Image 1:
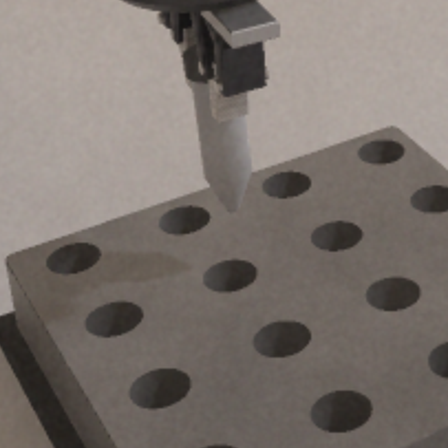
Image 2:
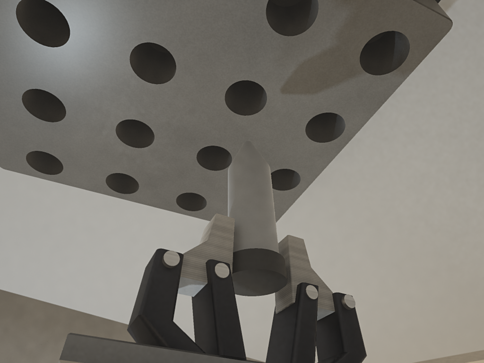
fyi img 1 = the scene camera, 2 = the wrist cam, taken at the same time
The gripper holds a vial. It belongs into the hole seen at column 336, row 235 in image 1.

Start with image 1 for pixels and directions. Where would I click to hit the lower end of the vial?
(232, 209)
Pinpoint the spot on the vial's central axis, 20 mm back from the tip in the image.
(226, 162)
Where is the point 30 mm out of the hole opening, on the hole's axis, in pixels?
(331, 170)
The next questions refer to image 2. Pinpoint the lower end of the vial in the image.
(247, 144)
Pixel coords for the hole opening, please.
(214, 158)
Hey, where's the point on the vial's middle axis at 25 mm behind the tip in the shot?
(249, 188)
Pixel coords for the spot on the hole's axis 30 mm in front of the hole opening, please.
(210, 200)
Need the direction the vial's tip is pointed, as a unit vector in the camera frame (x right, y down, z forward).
[-0.02, -0.77, 0.64]
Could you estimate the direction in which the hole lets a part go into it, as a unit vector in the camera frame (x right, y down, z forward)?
[0.02, -0.76, 0.65]
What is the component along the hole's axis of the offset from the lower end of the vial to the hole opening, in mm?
25.6
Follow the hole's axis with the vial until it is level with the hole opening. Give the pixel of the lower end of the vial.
(248, 109)
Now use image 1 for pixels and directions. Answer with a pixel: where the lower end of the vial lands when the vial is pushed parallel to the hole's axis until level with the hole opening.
(239, 266)
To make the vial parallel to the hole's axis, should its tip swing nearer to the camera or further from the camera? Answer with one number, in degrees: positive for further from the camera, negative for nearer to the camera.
2.5
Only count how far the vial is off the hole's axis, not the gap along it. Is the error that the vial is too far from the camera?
No
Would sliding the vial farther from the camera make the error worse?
No
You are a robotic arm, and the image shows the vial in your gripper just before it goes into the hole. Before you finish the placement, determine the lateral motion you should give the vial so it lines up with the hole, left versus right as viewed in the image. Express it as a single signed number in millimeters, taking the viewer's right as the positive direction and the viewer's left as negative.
+38.1 mm
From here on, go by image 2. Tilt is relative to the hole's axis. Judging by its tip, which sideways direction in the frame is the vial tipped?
Left
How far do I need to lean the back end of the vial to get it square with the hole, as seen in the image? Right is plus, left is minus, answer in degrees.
-2.6°
